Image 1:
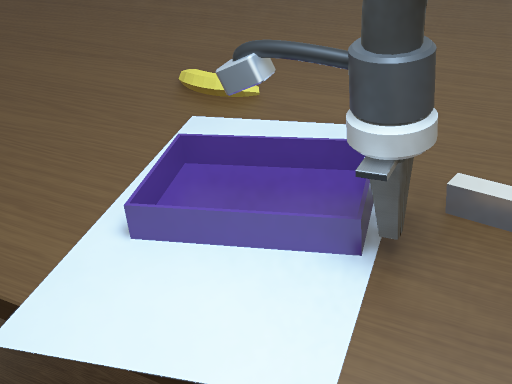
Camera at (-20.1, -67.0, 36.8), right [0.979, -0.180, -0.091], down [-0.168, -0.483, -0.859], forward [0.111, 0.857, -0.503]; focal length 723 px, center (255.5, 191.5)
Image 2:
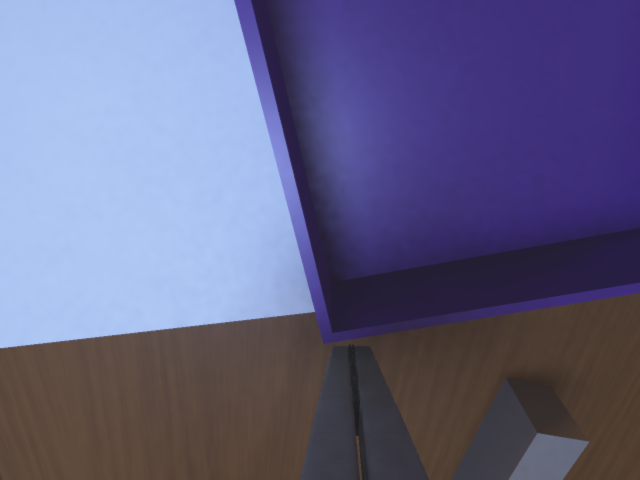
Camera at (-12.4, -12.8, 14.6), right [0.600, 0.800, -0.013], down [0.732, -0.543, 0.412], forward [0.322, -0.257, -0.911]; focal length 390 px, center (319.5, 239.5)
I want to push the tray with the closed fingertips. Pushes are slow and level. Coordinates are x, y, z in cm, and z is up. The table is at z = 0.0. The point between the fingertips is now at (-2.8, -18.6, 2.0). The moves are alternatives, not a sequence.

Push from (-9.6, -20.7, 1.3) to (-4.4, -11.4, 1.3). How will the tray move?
It slides, and turns counterclockwise by about 25° (seen from above).

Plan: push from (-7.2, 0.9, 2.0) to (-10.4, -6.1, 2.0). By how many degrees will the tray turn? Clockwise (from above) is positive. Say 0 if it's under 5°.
12

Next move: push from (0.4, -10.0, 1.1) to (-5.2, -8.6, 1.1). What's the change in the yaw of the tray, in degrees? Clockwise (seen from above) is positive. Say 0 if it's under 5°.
0
